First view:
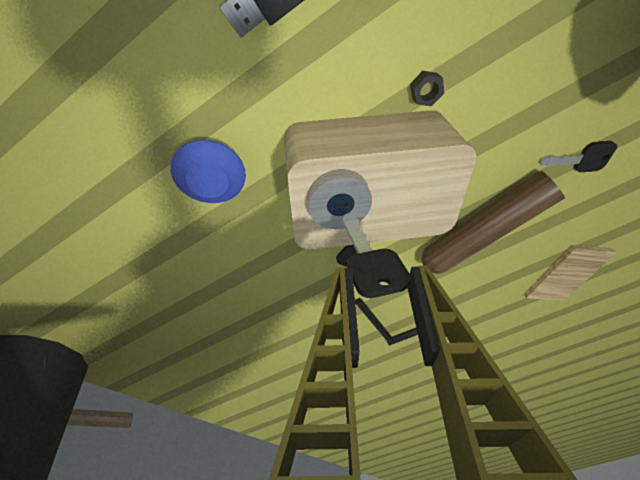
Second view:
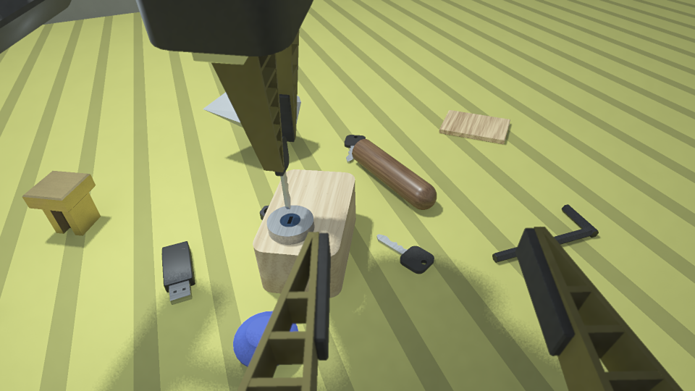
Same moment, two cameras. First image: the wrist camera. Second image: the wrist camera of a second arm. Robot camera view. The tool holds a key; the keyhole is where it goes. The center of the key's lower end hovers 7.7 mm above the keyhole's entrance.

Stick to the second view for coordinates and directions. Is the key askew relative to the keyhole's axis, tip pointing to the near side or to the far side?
near side
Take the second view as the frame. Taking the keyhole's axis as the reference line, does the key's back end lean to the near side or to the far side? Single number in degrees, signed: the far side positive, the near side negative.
8
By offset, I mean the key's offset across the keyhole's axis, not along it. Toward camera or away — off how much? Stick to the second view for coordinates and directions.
1.5 mm away from the camera.
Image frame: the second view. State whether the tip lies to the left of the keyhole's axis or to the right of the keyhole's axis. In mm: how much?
0.2 mm right
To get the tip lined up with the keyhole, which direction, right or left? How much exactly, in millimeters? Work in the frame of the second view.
0.2 mm left
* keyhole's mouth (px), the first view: (340, 205)
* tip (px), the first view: (347, 215)
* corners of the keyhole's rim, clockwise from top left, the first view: (333, 203), (348, 202), (348, 206), (333, 207)
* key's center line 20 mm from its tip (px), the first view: (364, 246)
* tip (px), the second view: (288, 208)
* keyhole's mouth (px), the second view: (290, 220)
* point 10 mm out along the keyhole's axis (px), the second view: (288, 207)
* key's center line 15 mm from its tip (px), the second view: (285, 185)
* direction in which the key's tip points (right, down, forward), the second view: [0.06, 0.86, 0.51]
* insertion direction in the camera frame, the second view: [0.03, 0.78, 0.62]
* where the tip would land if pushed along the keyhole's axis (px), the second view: (290, 218)
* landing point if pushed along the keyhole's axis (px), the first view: (344, 204)
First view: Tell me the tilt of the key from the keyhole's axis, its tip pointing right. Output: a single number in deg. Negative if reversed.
-8
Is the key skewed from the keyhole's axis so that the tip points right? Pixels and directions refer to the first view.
no
